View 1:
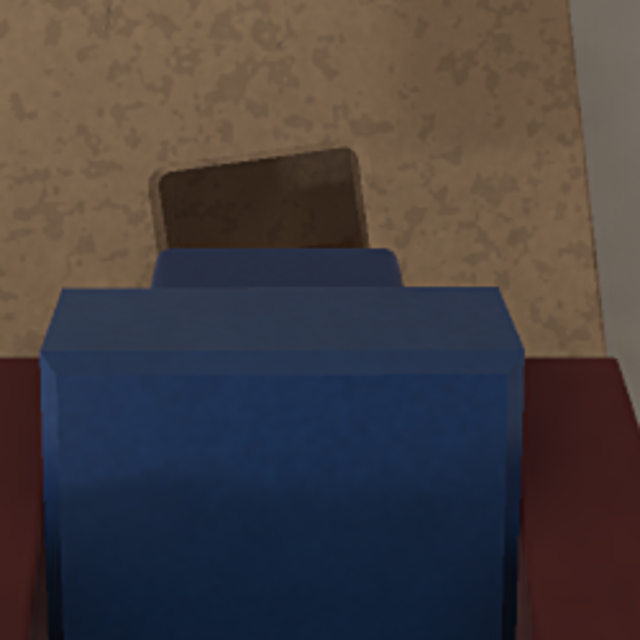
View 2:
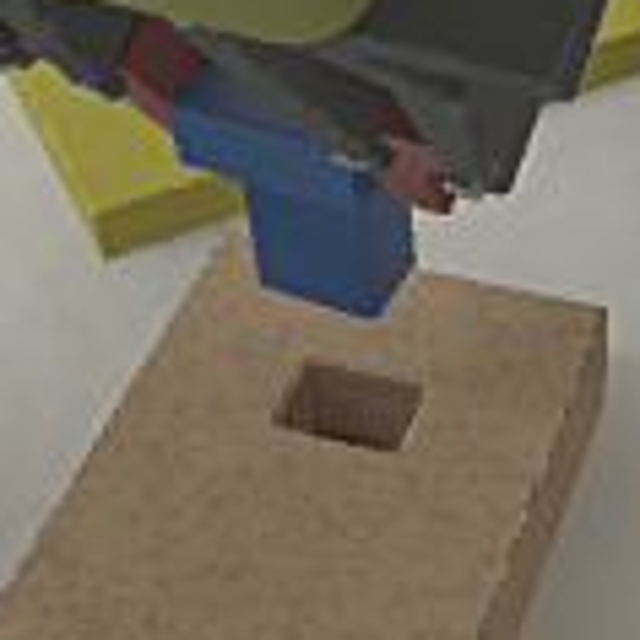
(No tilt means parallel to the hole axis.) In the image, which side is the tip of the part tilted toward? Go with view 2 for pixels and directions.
Right
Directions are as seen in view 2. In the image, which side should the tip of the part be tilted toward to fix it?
Left
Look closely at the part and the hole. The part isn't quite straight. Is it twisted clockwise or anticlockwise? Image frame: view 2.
clockwise
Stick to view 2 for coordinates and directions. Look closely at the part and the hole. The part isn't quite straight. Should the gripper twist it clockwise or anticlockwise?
anticlockwise
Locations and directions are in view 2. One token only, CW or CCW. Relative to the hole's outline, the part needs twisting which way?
CCW
